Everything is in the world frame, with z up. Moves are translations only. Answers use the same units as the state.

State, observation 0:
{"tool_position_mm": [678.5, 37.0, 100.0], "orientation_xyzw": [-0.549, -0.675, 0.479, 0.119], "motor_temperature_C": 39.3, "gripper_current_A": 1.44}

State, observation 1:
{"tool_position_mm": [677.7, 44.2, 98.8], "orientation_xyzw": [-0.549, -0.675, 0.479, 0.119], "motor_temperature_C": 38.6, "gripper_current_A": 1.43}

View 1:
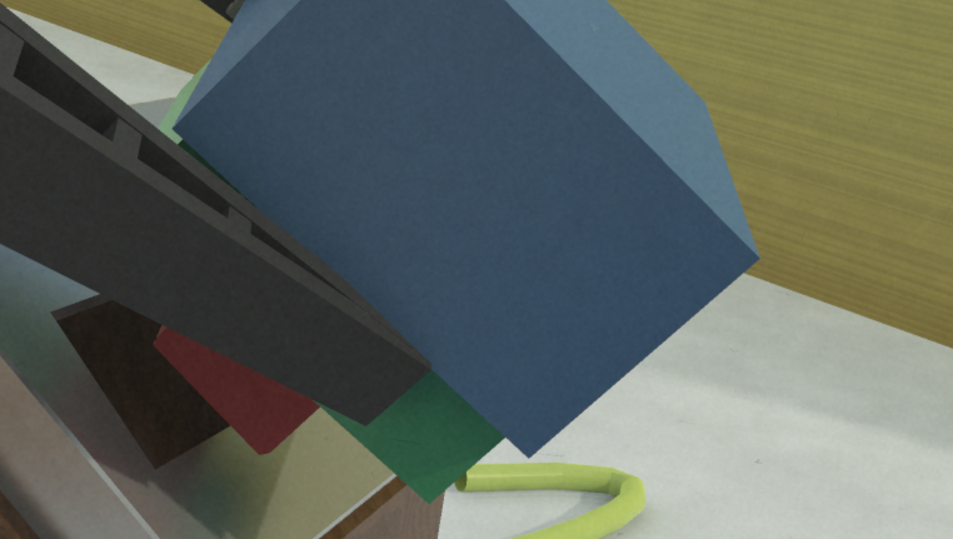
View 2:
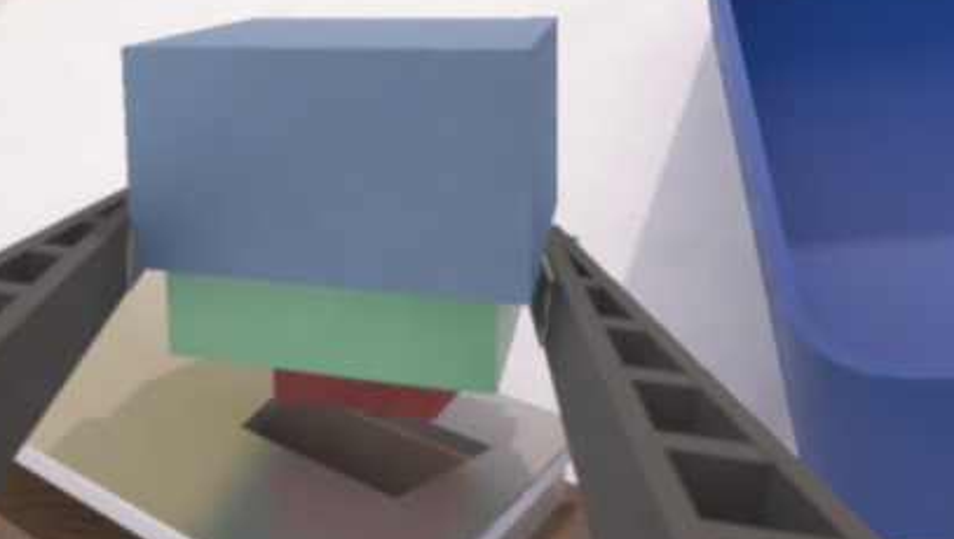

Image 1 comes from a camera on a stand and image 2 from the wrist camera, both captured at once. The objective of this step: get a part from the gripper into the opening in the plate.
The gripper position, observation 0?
[678.5, 37.0, 100.0]

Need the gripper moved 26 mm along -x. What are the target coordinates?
[651.7, 44.2, 98.8]

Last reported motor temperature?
38.6 C
